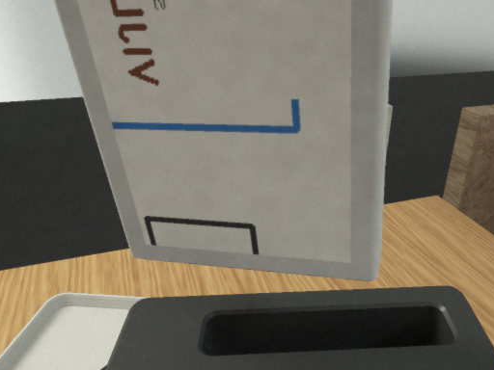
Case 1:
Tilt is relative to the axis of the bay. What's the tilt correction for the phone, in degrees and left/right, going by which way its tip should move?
3.0° left
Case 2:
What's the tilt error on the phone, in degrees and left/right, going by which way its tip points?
3.0° right
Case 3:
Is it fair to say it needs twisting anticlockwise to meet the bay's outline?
Yes
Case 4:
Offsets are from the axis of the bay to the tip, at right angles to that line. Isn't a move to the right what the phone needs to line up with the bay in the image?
Yes
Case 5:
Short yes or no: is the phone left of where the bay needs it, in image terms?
Yes
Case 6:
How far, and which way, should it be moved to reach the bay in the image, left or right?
17.1 mm right
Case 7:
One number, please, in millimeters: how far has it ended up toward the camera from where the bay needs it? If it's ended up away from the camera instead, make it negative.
-4.3 mm
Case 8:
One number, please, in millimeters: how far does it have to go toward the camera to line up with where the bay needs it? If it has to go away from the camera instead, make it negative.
+4.3 mm
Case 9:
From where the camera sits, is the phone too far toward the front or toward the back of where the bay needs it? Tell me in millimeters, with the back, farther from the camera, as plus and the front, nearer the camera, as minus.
+4.3 mm
